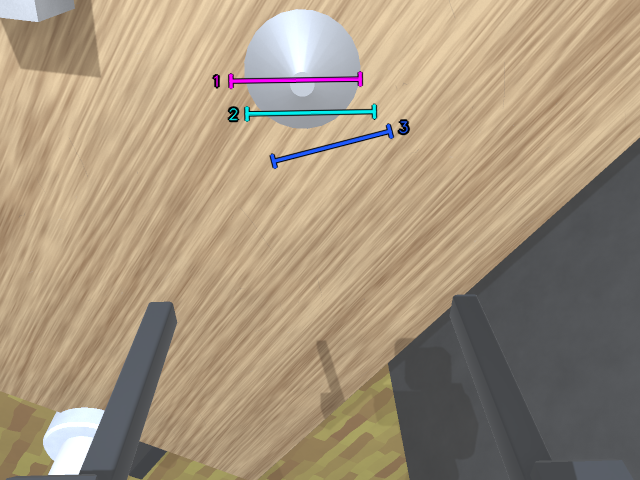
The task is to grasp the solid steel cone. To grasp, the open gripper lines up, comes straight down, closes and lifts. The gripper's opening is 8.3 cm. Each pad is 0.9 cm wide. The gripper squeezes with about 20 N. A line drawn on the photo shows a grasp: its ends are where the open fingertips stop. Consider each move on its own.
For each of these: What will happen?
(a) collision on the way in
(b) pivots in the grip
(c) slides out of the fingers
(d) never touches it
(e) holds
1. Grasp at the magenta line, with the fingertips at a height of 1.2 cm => c
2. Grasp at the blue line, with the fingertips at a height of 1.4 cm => d
